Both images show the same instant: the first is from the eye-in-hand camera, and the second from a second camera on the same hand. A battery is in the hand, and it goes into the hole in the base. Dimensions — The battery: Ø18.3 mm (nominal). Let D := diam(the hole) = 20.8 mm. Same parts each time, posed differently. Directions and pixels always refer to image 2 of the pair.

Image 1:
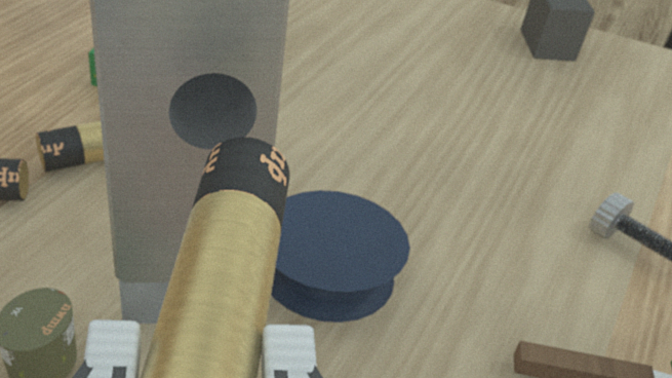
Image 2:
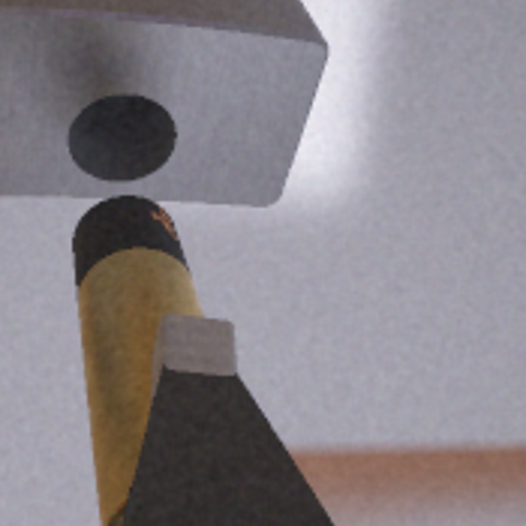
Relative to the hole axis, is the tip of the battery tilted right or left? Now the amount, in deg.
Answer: 2° left

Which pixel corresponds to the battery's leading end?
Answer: (124, 241)

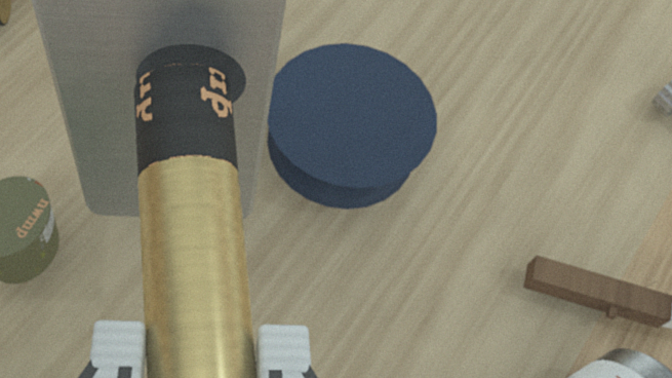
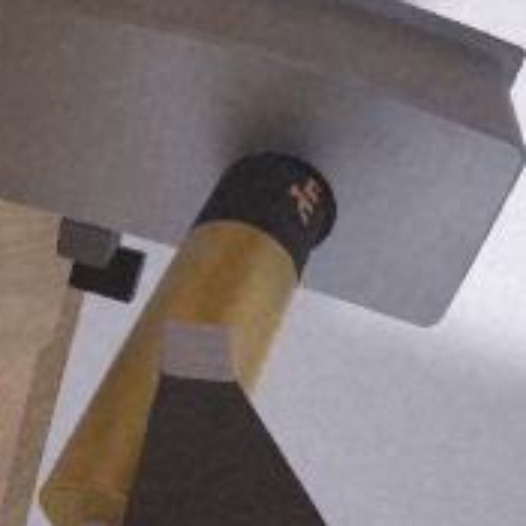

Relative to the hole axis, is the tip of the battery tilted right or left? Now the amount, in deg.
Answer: 6° right

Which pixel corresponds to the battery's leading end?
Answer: (271, 201)

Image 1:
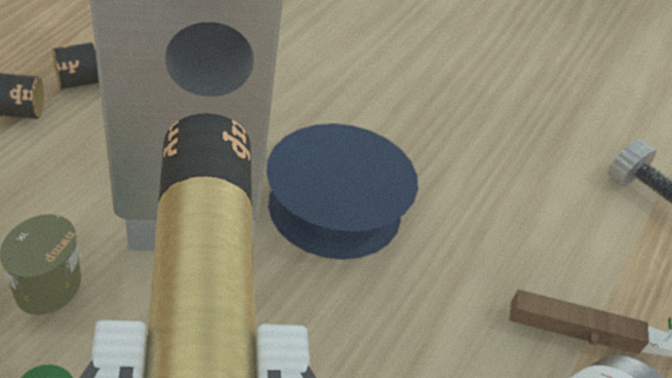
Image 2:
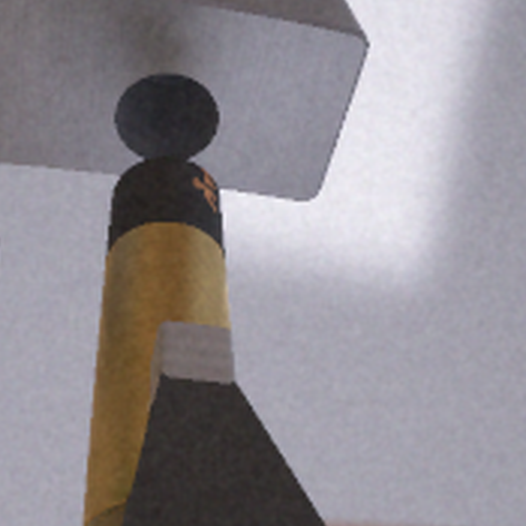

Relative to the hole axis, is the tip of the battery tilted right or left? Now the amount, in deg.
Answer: 0°

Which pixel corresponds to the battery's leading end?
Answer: (166, 200)

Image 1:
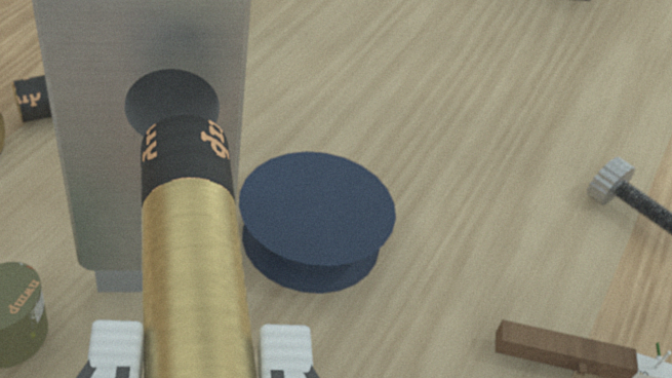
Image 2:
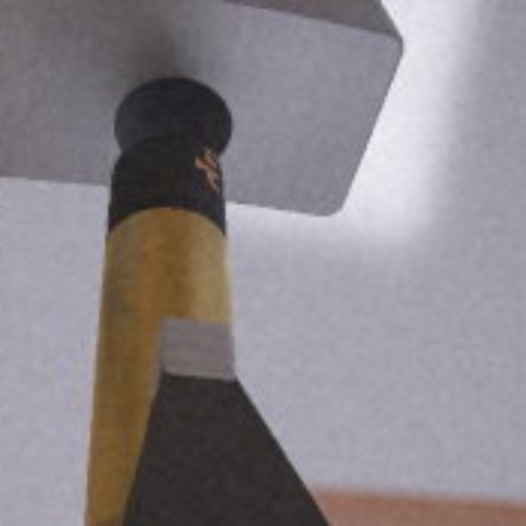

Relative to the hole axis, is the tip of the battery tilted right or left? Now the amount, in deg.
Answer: 0°

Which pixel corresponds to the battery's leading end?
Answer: (167, 178)

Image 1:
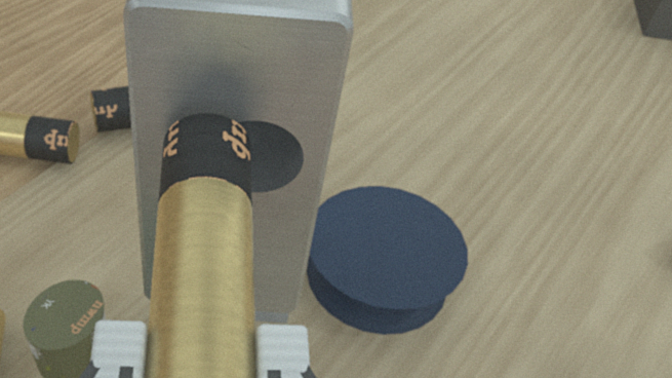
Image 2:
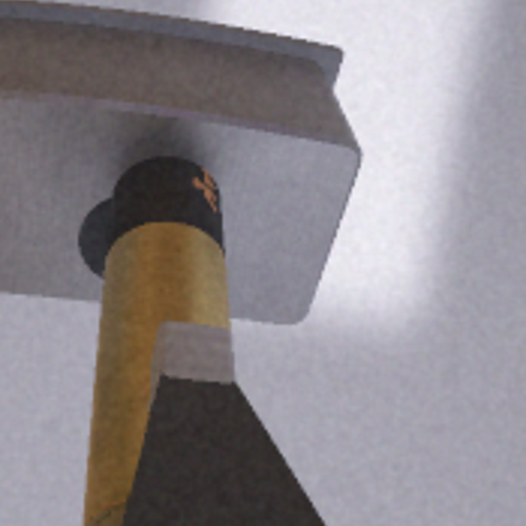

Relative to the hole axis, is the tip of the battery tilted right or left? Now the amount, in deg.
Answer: 1° right

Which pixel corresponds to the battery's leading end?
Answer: (166, 200)
